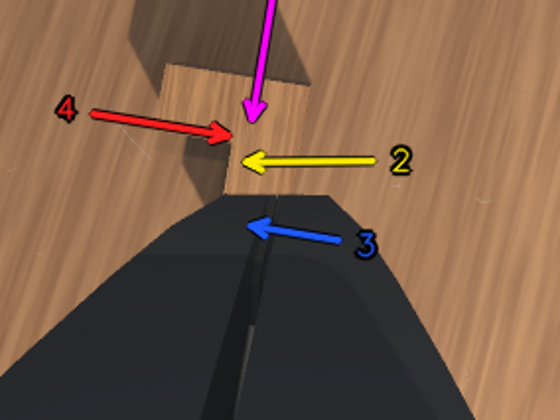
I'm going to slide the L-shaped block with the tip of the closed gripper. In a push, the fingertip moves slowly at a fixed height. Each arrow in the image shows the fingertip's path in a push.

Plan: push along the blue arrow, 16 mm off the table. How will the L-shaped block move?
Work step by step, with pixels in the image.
The push goes from (338, 240) to (251, 225).
In the image, it goes mostly left.
The center of mass is at (246, 147).
The push's line passes below the center of mass.
Pushing left, below the center of mass, turns it clockwise.
Answer: It slides, and turns clockwise by about 25° (seen from above).
